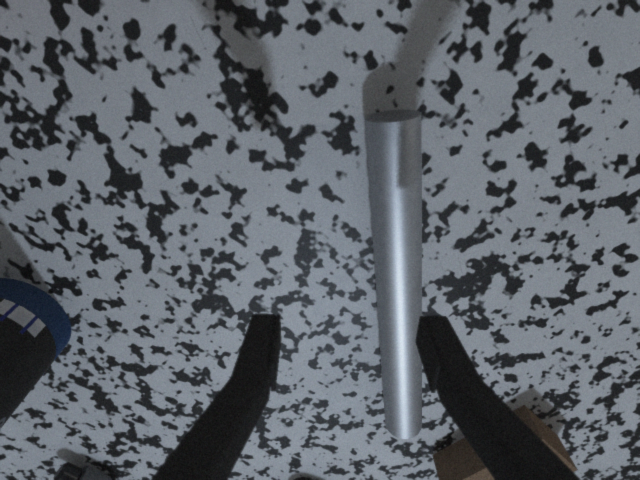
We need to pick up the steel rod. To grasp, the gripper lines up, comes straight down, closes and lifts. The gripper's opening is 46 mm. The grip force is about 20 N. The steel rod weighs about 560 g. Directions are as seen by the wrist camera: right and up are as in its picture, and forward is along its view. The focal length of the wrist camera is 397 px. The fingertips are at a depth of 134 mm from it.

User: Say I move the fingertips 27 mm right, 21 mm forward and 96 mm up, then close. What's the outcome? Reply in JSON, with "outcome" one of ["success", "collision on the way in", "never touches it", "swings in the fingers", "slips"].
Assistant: {"outcome": "never touches it"}

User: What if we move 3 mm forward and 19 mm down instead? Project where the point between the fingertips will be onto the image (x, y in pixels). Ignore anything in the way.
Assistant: [348, 379]

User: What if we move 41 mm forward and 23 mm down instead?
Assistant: [342, 360]
